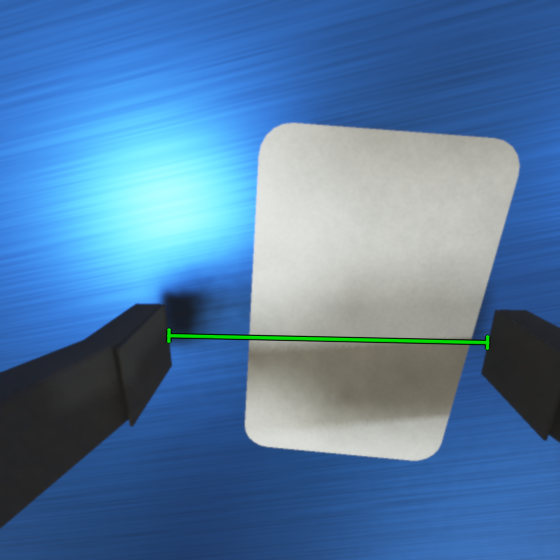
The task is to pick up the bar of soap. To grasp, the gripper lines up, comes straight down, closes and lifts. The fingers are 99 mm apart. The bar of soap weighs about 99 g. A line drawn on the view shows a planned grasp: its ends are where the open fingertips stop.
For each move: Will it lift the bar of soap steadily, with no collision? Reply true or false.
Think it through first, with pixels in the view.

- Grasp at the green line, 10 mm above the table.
Open fingertips: (168, 335) and (487, 342)
Way in: clear.
The fingers overlap it by 16 mm from their tips.
Width at the pads: 58 mm
Once gripped, the pads press on it about 5° from head-on.
Weight: about 99 g
Center of mass: (353, 299), 14 mm horizontally from the middle of where it's gripped
The pads can hold that.
Answer: true
